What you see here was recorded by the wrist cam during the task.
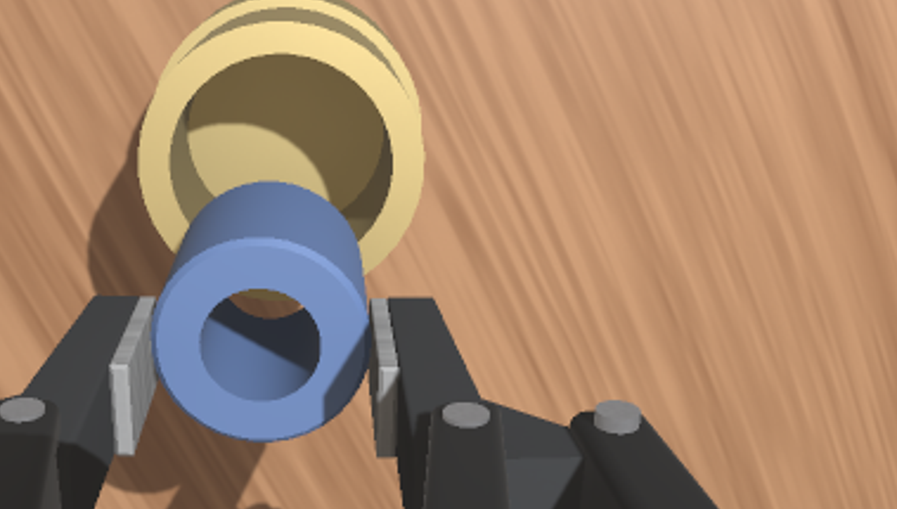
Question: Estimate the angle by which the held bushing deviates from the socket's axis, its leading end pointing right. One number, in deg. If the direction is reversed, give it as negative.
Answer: 0
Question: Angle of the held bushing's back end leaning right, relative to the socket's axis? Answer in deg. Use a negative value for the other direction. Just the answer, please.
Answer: 0
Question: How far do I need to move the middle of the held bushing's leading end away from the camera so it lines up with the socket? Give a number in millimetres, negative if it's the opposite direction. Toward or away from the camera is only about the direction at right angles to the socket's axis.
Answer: -16.6
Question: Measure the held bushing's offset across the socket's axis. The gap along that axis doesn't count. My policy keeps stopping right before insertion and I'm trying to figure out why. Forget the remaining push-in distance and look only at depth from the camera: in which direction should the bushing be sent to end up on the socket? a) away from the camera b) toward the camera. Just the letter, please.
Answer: b
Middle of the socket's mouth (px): (280, 165)
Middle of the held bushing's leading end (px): (269, 271)
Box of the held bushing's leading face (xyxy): [178, 181, 361, 355]
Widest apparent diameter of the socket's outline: 223 px
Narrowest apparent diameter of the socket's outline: 216 px
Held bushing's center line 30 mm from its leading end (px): (260, 344)
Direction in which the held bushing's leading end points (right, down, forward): [0.00, -0.29, 0.96]
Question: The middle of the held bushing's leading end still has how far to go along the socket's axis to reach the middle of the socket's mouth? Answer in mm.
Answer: Hard to tell when looking along the axis: probably 0 to 13 mm. A side view would help.
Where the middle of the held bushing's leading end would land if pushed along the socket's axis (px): (269, 270)
